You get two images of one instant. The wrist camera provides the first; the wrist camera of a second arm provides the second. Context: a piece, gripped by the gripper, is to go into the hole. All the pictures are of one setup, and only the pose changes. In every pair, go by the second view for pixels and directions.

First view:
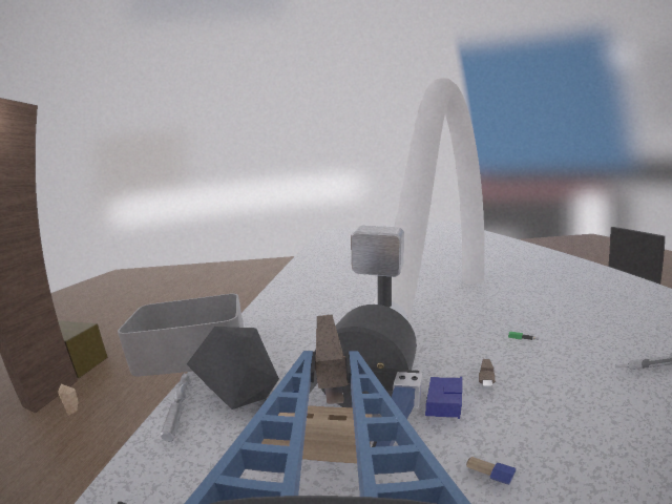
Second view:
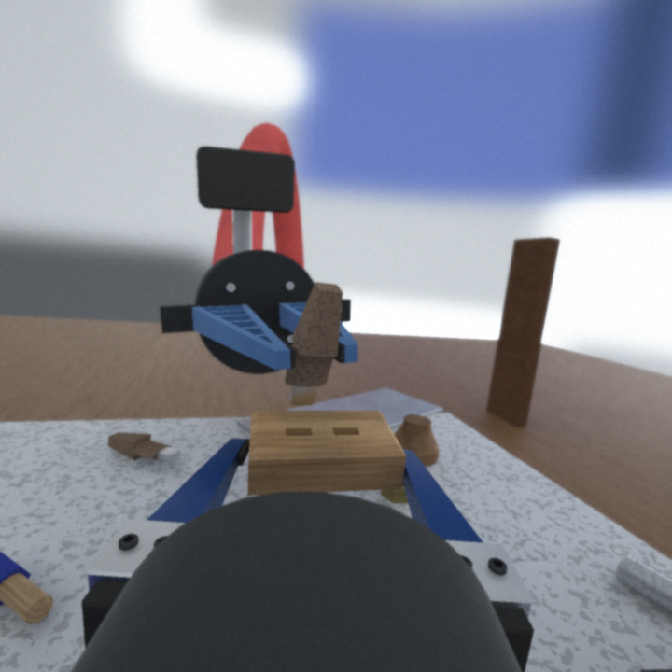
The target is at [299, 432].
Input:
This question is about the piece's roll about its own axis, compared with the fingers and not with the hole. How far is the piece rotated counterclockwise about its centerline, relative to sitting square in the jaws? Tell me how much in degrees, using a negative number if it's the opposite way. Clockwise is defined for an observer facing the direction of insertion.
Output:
-1.3

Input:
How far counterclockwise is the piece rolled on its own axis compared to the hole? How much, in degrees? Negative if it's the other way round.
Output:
9.5

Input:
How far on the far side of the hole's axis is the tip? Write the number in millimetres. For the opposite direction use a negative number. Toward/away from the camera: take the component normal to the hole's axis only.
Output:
2

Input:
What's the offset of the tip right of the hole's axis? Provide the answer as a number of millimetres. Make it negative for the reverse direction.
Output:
0
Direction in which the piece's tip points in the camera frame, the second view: [-0.23, 0.87, 0.44]

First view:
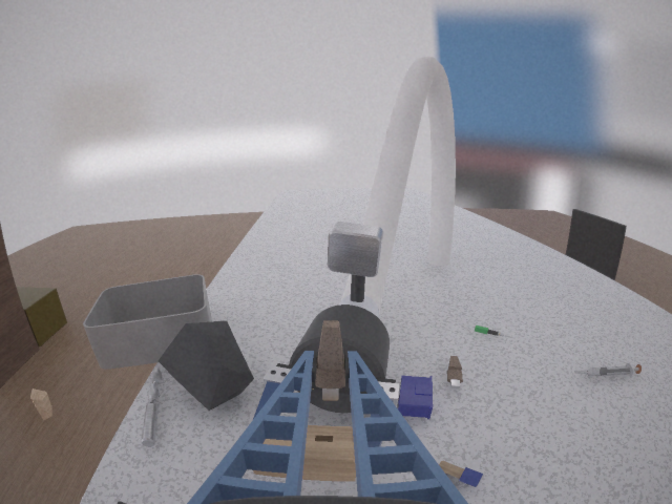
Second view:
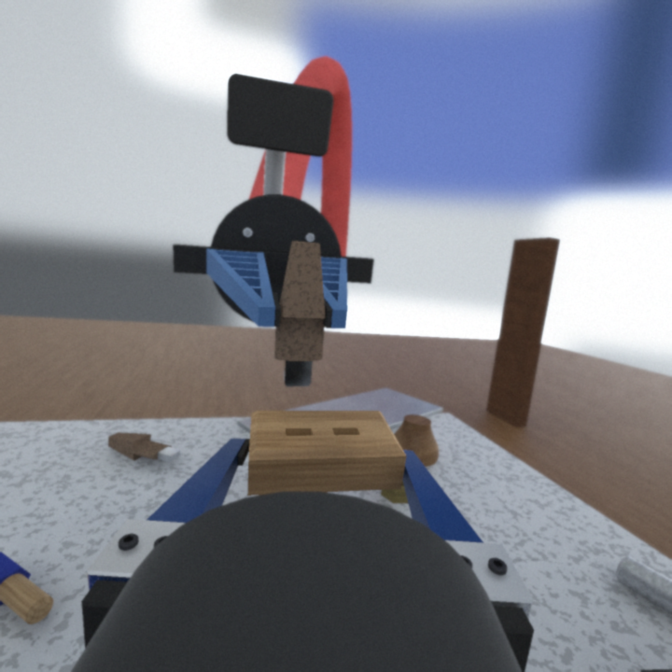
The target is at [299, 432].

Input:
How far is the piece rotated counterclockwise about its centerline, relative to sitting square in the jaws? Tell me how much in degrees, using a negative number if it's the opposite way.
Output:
-0.1

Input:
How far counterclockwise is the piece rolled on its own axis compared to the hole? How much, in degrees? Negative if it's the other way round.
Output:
2.0

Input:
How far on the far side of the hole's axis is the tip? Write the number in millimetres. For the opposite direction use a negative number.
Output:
-9

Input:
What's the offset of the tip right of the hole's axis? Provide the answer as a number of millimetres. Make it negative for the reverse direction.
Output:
-2
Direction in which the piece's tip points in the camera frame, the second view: [-0.08, 0.96, 0.25]

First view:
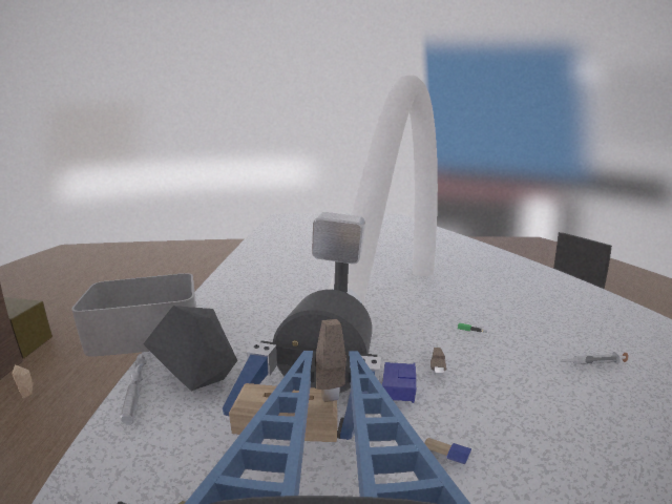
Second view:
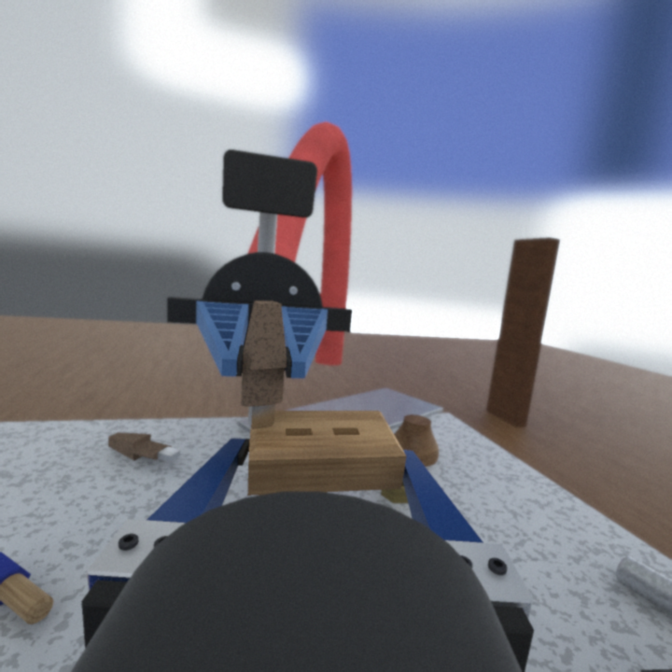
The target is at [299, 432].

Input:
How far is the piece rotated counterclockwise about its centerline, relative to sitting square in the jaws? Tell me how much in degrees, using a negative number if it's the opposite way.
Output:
18.6

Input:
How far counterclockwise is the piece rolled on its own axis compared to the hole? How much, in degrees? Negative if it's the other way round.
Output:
18.6

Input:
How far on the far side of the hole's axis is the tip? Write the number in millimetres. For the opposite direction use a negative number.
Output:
2

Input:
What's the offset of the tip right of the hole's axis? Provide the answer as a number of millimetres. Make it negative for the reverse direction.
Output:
-14
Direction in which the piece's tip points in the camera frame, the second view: [-0.09, 0.97, 0.20]

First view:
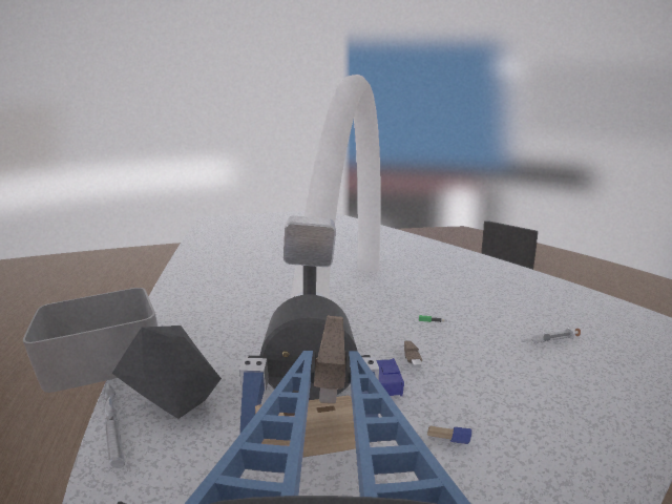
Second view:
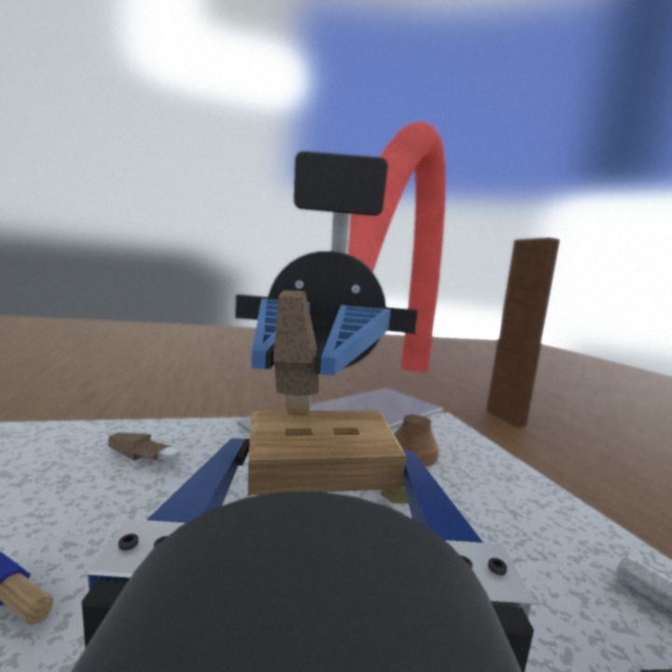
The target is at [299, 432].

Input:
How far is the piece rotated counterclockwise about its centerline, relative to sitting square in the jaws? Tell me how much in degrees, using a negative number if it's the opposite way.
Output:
0.1

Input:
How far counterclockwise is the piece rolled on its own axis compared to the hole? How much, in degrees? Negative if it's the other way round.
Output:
-14.4

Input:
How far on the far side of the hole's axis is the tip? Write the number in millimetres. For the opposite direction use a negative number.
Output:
3

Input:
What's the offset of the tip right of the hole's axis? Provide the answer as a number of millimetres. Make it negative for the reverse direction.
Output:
-1
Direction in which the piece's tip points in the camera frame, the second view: [0.01, 0.92, 0.40]

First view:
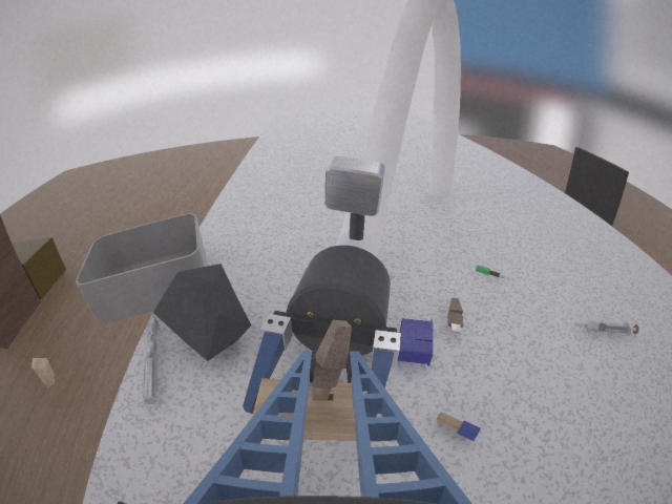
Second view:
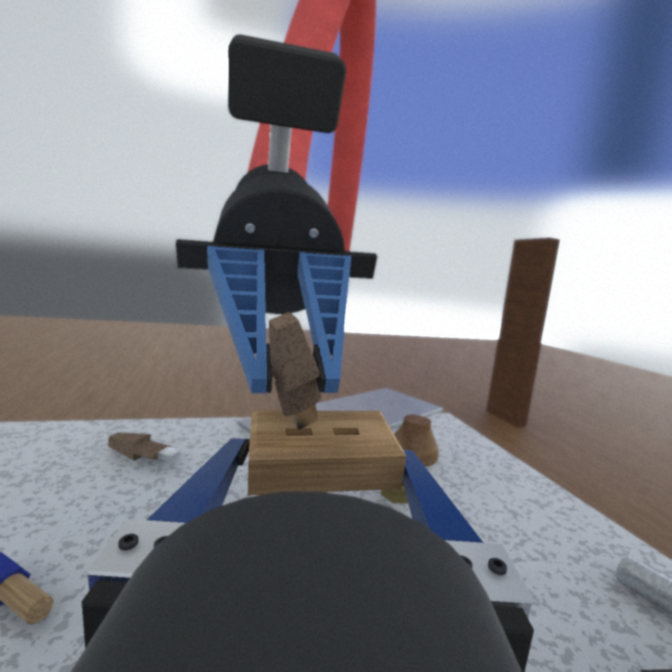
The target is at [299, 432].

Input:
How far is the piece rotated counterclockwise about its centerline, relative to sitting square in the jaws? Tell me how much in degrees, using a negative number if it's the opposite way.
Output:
21.9

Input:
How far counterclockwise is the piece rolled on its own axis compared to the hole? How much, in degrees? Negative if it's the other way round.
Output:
21.1

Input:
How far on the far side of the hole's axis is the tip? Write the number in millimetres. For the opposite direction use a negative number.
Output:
3

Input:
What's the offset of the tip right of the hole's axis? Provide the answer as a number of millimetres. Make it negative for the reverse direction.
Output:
2
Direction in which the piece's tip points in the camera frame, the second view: [0.11, 0.82, 0.57]
